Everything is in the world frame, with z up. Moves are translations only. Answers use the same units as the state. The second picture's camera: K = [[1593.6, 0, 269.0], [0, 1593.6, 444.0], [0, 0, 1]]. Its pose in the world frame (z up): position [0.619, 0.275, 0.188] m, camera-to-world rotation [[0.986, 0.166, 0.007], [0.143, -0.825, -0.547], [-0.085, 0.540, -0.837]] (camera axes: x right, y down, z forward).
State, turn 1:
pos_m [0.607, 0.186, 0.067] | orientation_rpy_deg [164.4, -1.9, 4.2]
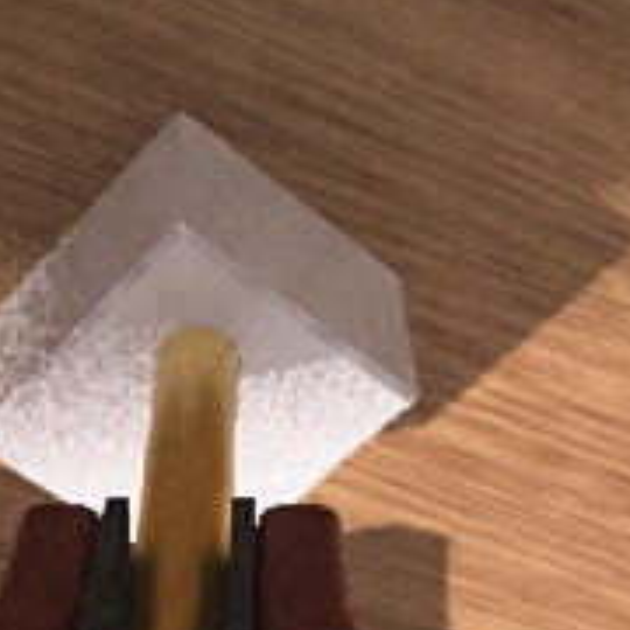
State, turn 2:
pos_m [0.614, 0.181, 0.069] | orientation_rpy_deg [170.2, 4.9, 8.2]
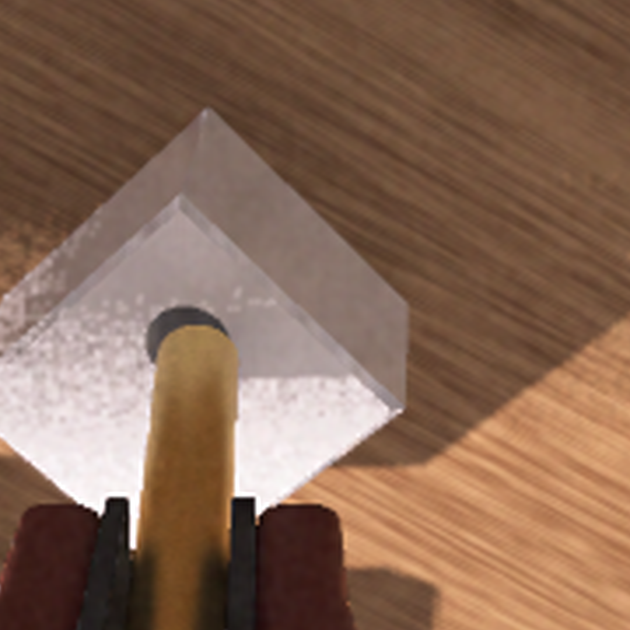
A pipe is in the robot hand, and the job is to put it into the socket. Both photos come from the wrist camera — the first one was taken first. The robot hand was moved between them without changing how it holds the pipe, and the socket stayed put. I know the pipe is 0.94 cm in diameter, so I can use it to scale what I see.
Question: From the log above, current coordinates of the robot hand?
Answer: [0.614, 0.181, 0.069]

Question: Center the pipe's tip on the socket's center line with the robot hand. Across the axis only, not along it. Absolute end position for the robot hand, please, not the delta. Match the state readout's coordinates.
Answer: [0.612, 0.181, 0.069]

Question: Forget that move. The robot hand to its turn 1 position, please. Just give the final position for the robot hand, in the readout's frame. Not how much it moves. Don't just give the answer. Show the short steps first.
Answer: Now at [0.614, 0.181, 0.069]
Move by [-0.007, 0.005, -0.002]
x: 0.614 - 0.007 = 0.607
y: 0.181 + 0.005 = 0.186
z: 0.069 - 0.002 = 0.067
Answer: [0.607, 0.186, 0.067]

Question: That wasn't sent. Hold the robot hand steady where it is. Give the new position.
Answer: [0.614, 0.181, 0.069]
